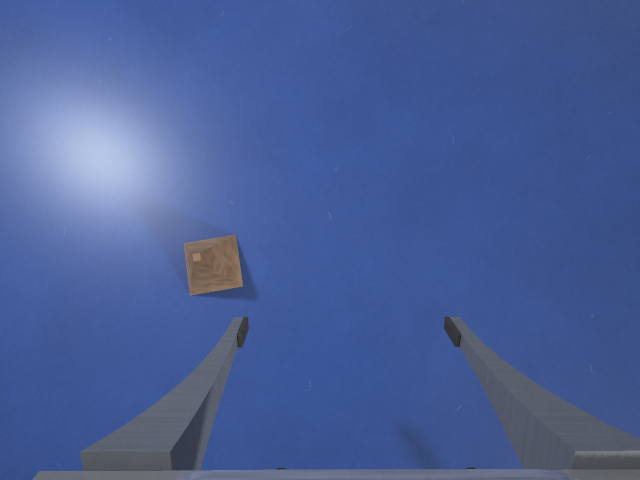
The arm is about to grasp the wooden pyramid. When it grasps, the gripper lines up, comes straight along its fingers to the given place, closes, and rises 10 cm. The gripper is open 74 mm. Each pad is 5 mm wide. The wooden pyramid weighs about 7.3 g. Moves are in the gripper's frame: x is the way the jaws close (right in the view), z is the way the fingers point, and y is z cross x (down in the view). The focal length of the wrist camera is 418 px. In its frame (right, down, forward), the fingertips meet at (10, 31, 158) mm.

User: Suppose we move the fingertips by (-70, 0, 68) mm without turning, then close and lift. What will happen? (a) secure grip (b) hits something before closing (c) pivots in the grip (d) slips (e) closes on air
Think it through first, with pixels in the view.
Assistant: Open fingertips: (139, 265) and (277, 264)
Their height above the table: 20 mm
Way in: clear.
The fingers overlap it by 9 mm from their tips.
Width at the pads: 14 mm
Once gripped, the pads press on it about 25° from head-on.
Weight: about 7.3 g
Center of mass: (208, 262)
The pads can hold that.
Answer: a
